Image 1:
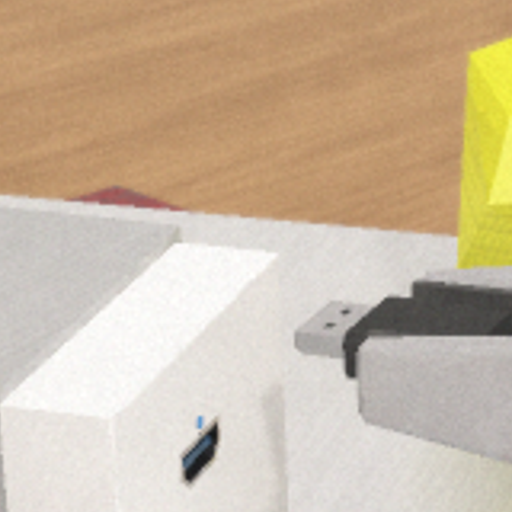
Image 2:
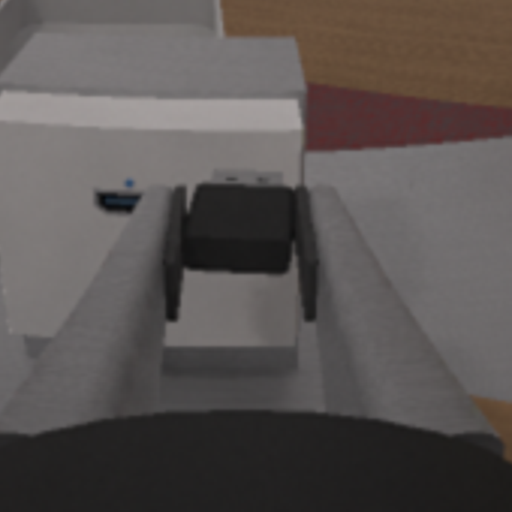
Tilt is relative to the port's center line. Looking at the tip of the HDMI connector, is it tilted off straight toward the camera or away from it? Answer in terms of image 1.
Away
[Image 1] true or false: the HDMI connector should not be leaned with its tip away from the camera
true
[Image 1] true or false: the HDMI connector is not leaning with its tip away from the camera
false
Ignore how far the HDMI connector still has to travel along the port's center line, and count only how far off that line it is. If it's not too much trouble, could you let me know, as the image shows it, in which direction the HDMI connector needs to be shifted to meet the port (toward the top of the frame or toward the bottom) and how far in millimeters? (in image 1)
Toward the bottom of the frame, 21.0 mm
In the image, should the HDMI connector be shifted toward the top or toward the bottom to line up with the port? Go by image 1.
Toward the bottom
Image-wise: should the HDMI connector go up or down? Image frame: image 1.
Down
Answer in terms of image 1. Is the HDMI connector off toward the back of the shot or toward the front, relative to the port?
Toward the back
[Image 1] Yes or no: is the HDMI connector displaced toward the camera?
No
